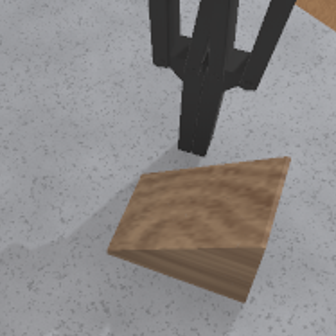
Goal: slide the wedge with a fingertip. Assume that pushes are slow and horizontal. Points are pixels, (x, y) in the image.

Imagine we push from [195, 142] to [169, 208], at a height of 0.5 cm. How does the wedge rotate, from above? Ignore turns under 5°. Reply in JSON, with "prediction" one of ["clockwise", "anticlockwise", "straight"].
{"prediction": "anticlockwise"}
